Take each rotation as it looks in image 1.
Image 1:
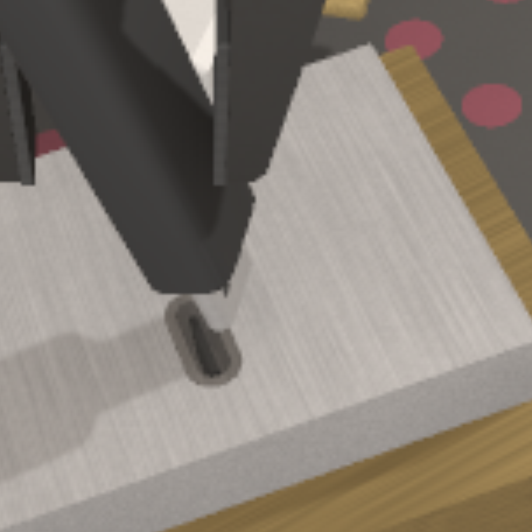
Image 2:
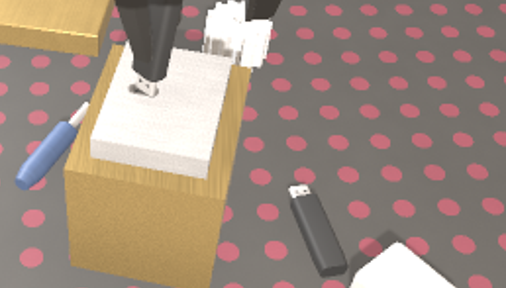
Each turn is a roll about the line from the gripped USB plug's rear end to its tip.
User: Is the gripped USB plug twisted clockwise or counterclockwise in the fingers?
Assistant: Clockwise

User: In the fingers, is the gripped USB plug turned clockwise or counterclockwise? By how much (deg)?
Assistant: 16° clockwise
